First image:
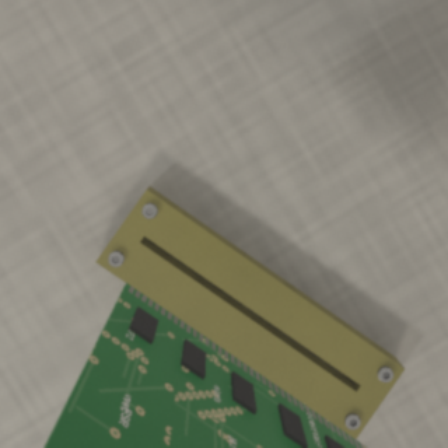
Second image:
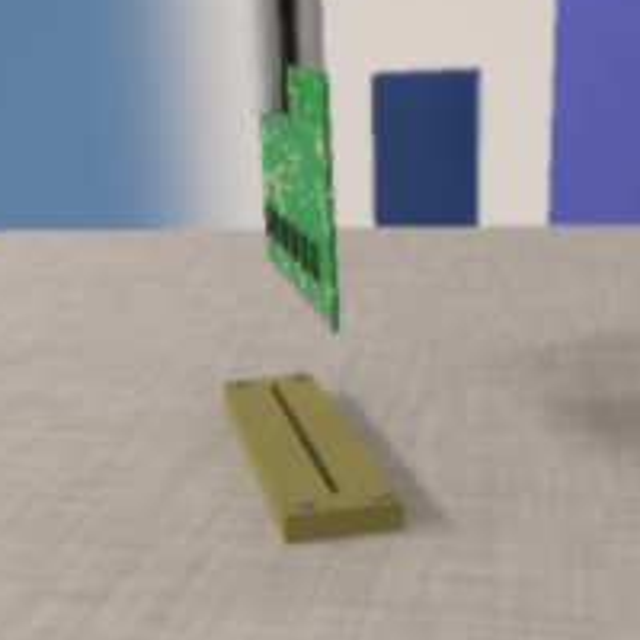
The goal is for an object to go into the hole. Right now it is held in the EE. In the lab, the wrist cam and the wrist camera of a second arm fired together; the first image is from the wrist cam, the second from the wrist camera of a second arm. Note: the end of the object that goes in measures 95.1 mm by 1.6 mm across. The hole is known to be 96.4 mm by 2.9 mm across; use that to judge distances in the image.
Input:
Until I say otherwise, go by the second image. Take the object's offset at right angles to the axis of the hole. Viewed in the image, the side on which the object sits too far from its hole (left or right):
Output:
Right
